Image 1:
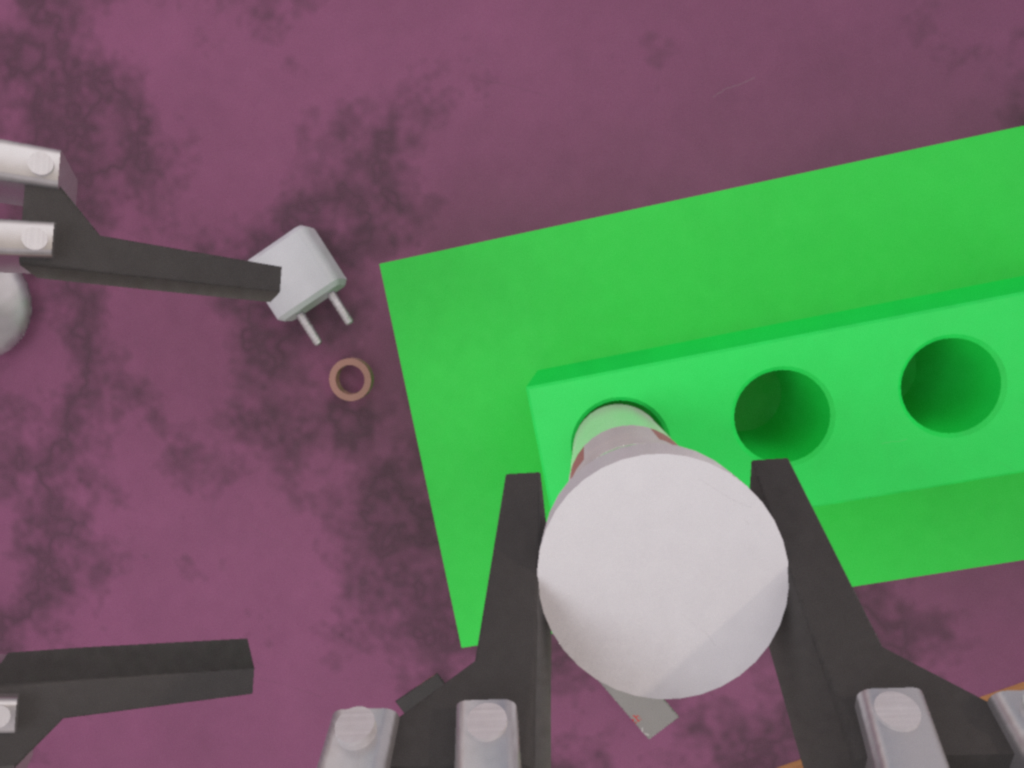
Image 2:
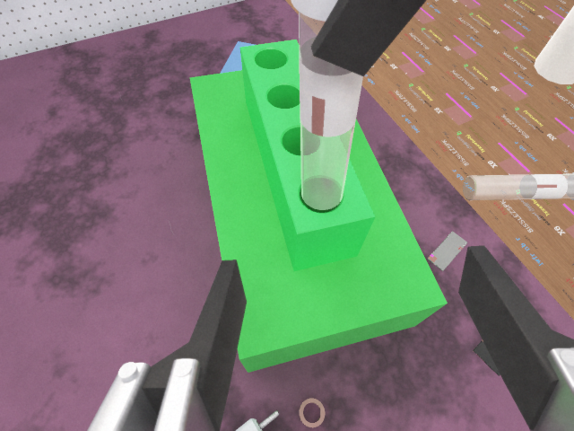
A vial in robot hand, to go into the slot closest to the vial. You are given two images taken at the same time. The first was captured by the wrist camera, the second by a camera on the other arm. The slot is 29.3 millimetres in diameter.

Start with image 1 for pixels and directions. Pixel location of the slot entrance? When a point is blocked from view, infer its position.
(620, 446)
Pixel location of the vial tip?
(618, 449)
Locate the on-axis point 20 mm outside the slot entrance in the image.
(623, 458)
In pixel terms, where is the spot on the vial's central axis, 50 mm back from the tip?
(626, 473)
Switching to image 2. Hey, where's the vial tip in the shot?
(322, 193)
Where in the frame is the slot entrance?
(320, 193)
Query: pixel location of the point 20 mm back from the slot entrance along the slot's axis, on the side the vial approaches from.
(324, 175)
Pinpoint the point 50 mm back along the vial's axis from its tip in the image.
(325, 142)
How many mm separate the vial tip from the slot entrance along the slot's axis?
2 mm
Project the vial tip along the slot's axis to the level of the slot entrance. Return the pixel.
(321, 194)
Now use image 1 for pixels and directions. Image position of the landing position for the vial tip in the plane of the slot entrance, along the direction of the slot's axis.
(618, 448)
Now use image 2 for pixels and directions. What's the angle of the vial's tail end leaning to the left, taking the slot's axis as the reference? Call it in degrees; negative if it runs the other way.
3.3
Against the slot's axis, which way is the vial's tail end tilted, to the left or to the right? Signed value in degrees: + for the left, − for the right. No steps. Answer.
3.3
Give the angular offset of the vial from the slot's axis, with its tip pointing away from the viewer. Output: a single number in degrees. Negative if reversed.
0.9
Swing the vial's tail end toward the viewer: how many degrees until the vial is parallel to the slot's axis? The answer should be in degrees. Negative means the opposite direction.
-0.9
